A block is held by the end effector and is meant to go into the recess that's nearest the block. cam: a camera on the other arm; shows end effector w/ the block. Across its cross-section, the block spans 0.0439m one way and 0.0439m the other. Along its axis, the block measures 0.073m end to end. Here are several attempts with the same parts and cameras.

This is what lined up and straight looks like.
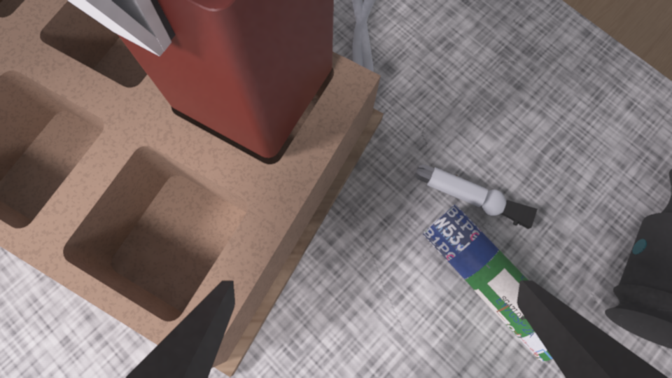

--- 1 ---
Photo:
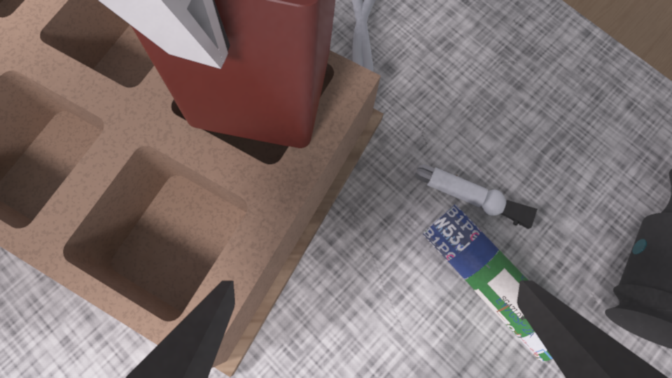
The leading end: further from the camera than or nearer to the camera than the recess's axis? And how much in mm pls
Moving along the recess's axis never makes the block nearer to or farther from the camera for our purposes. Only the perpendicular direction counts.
0.5 mm further
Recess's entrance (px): x=253, y=88
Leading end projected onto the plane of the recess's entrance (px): x=261, y=85
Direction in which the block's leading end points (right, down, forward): [-0.08, 0.27, 0.96]

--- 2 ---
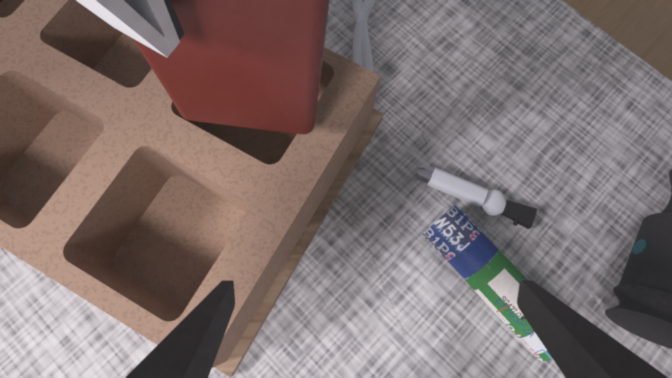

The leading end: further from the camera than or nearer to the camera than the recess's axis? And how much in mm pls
0.3 mm further
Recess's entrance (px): x=253, y=88
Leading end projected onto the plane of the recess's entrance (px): x=261, y=86
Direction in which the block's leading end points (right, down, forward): [-0.09, 0.24, 0.97]
